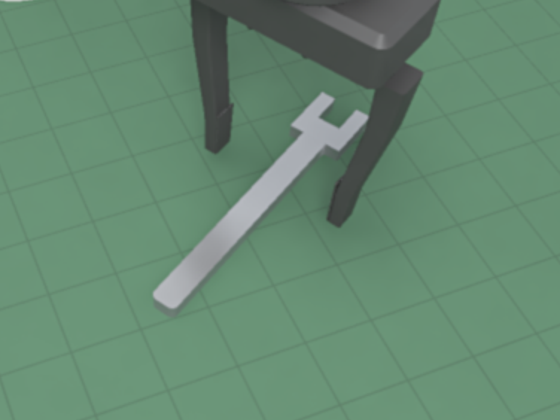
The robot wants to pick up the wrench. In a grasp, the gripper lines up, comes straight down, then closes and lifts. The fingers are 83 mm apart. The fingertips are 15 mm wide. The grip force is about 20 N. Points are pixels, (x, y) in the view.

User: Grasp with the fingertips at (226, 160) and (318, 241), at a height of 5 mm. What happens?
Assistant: It's held firmly, and lifts cleanly.
